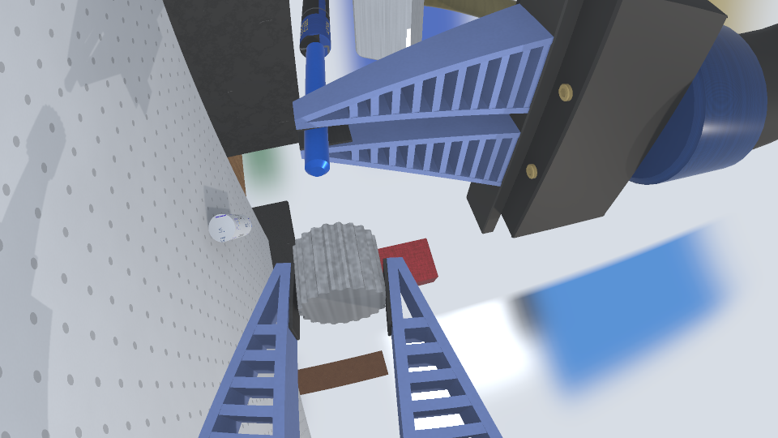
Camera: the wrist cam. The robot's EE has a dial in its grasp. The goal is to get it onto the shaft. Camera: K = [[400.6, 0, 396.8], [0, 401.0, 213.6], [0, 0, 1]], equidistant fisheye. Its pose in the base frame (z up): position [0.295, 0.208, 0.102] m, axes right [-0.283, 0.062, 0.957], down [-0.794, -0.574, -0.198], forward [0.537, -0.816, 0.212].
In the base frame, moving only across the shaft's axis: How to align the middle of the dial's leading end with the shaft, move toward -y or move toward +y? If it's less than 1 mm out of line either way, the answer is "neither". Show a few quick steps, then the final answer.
Move to the right ≈ -3.1 mm, along [-0.13, -0.05, 0.99]
Move further from the camera ≈ -2.1 mm, along [0.01, -1.00, -0.05]
y: -3.1 × -0.05 + -2.1 × -1.0 = 2.3 mm
So: +y
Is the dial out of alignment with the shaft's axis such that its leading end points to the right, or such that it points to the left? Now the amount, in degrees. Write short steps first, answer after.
Leading end at [334, 246]
10 mm back along its center line: [340, 284]
If it were straight, that would be at [337, 285]
The difference has a component of 2.2 px to the right
At about 4.51 px/mm, that's 2.2 / 4.51 = 0.5 mm
Its tail end leans asin(0.5 / 10) = 3° that way, so its leading end points to the left
So: left, 3°
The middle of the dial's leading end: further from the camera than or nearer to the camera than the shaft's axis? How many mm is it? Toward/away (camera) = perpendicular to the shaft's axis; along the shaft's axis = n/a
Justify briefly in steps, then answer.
Leading end at [334, 246], shaft at [317, 171]
Gap along the axis ≈ 21.5 mm
Pushed straight on, it lands at [329, 176]
Its miss has a component of 5.3 px further from the camera
Scale that way ≈ 2.5 px/mm
Offset = 5.3 / 2.5 = 2.1 mm
So: further, 2.1 mm
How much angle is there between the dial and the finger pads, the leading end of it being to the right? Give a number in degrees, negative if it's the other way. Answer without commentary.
-7
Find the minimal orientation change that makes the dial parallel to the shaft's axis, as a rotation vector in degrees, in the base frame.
[0, -3, 0]
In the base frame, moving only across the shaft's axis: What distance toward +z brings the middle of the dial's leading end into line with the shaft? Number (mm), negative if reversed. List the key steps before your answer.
Move to the right ≈ -3.1 mm, along [-0.13, -0.05, 0.99]
Move further from the camera ≈ -2.1 mm, along [0.01, -1.00, -0.05]
z: -3.1 × 0.99 + -2.1 × -0.05 = -3.0 mm
So: -3.0
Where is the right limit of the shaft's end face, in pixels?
[325, 171]
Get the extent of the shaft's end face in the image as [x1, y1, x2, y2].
[309, 166, 325, 176]
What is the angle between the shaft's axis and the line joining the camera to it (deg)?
49°
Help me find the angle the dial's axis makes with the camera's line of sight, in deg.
59°
